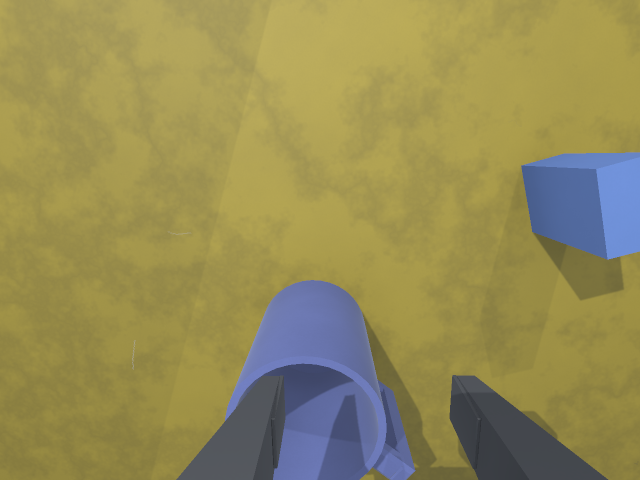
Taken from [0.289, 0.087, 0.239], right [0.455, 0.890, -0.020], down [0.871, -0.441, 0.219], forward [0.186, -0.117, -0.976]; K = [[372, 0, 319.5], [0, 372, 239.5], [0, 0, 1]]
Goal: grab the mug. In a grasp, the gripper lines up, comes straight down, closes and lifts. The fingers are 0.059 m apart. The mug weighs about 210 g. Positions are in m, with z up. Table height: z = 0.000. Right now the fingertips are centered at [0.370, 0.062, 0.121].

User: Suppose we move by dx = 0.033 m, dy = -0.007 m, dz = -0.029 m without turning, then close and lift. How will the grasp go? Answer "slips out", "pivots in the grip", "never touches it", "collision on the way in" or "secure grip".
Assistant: secure grip

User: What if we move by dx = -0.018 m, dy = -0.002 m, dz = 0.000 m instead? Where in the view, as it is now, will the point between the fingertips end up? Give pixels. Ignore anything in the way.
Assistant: [340, 357]

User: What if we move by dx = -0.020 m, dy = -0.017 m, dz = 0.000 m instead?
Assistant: [298, 372]

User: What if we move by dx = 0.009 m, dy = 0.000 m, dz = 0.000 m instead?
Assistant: [377, 417]

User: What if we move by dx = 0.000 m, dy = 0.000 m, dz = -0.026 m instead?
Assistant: [359, 359]
